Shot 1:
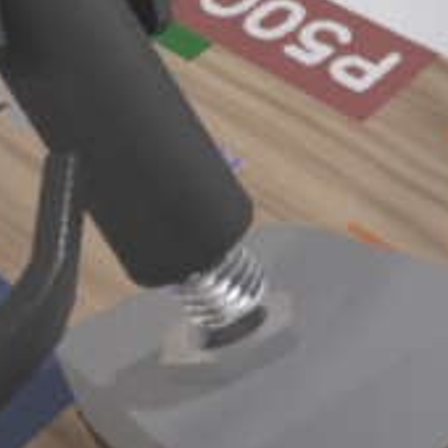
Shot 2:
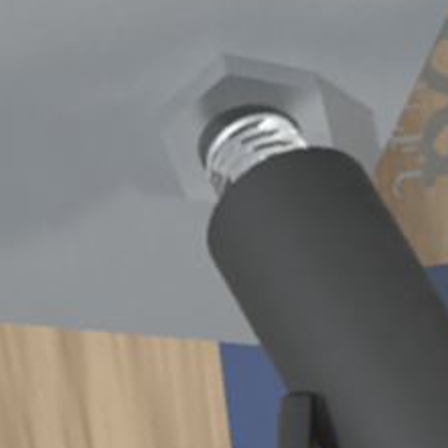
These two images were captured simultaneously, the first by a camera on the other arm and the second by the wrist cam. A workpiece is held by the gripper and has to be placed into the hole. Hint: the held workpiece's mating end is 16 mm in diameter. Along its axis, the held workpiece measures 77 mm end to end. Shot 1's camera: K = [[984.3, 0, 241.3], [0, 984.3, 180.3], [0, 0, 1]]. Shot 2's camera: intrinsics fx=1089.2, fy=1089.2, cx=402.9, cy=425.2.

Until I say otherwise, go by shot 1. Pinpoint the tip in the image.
(230,300)
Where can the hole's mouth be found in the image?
(226,326)
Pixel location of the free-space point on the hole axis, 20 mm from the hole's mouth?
(190,233)
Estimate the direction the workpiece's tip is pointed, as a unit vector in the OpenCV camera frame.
[0.46, 0.78, 0.42]
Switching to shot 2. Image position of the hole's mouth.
(251,147)
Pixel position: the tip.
(252,154)
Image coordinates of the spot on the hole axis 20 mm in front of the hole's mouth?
(269,236)
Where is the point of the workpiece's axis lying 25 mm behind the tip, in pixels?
(316,262)
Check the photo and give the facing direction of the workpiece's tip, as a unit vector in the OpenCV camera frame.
[-0.44, -0.75, 0.50]
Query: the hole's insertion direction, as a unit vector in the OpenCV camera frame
[-0.21, -0.81, 0.54]
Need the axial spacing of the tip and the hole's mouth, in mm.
6
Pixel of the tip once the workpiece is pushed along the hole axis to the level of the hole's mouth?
(247,130)
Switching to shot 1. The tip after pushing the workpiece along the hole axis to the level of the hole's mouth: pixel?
(239,326)
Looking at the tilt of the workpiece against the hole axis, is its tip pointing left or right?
right
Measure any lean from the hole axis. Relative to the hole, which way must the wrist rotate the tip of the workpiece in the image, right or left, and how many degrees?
Left, 10 degrees
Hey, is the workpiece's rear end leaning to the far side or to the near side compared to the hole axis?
near side
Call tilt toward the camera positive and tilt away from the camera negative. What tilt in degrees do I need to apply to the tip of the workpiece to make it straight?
+9°
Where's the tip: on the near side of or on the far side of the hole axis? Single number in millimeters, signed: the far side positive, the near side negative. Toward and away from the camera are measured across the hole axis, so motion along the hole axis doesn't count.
-2
